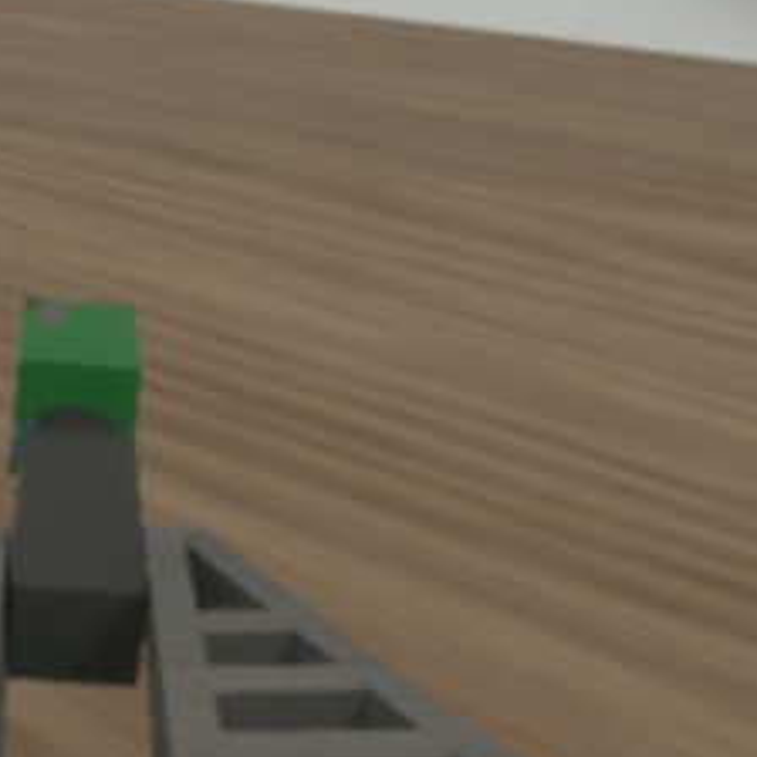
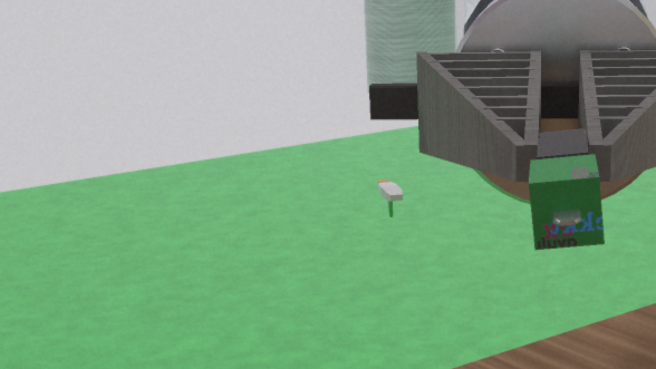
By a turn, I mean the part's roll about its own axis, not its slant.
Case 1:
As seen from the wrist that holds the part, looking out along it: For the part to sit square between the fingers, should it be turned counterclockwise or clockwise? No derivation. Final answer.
Counterclockwise
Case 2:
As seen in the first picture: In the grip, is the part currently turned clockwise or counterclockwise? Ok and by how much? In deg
5 degrees clockwise
